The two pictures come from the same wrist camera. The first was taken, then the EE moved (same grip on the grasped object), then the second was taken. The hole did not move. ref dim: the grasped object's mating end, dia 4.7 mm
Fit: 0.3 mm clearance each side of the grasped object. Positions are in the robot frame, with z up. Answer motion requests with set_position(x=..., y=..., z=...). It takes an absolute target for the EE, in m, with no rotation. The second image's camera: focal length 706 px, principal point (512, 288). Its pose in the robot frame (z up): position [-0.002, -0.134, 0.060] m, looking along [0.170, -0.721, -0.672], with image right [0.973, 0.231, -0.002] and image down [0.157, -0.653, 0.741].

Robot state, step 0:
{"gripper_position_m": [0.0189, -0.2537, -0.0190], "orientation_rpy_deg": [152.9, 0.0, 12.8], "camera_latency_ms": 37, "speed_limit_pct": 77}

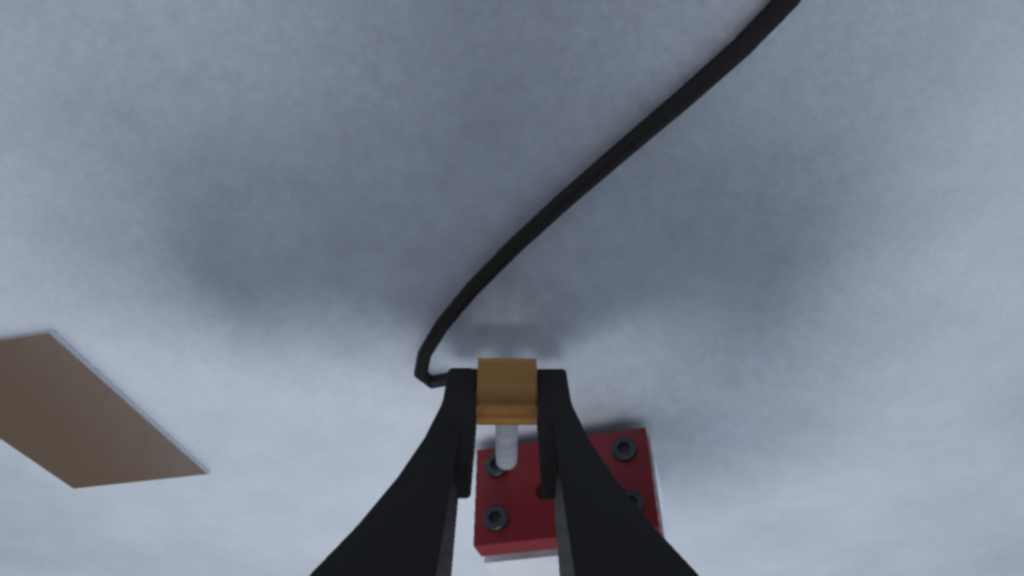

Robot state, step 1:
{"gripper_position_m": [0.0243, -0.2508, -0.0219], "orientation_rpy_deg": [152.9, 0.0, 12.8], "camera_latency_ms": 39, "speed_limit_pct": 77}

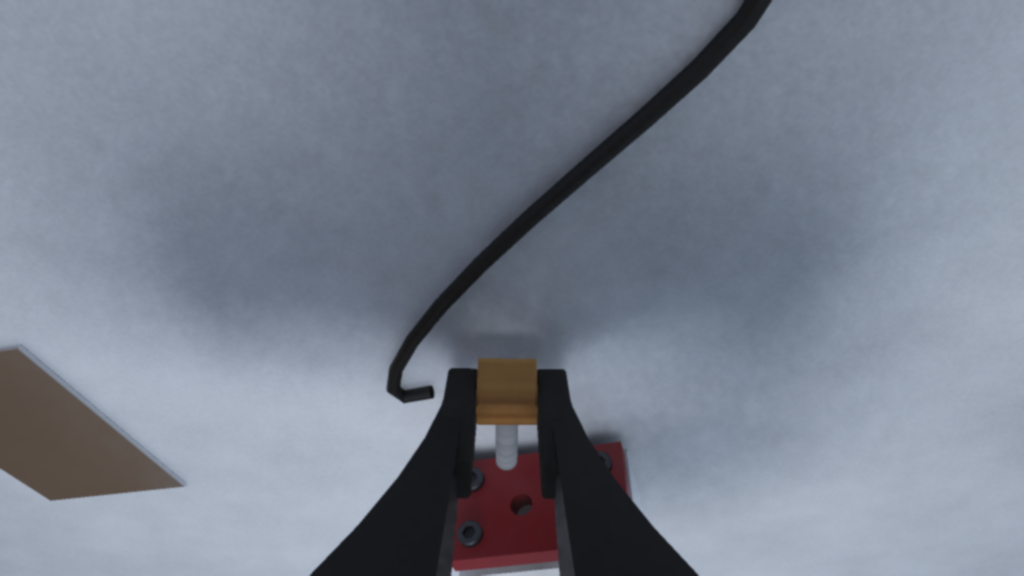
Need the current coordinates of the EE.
[0.0243, -0.2508, -0.0219]
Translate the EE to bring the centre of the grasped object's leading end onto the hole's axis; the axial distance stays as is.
set_position(x=0.0241, y=-0.2509, z=-0.0182)
